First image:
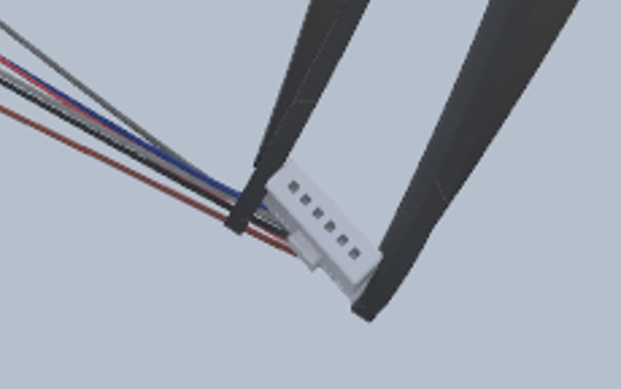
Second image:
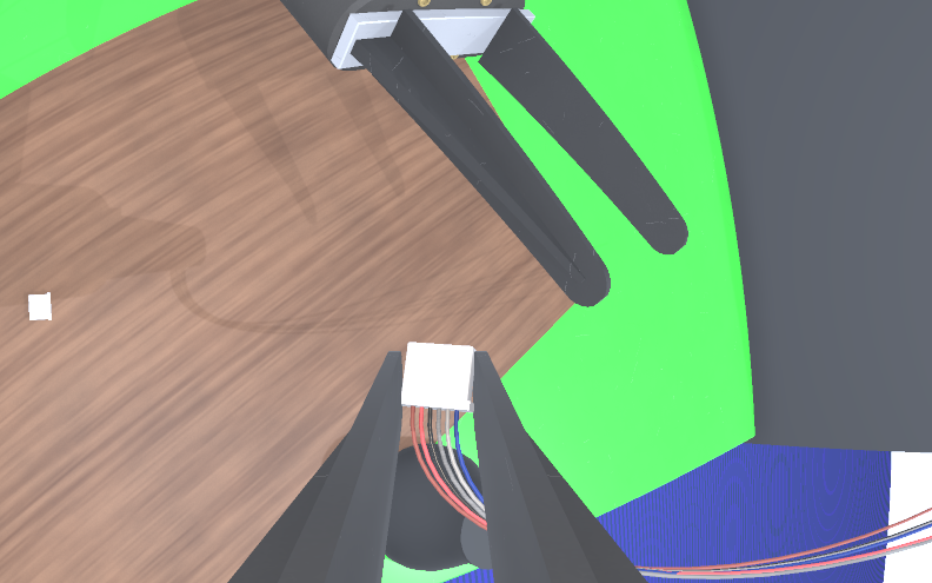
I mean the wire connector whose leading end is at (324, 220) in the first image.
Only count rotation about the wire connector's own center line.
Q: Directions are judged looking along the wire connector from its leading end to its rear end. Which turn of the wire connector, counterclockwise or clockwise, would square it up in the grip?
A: Counterclockwise
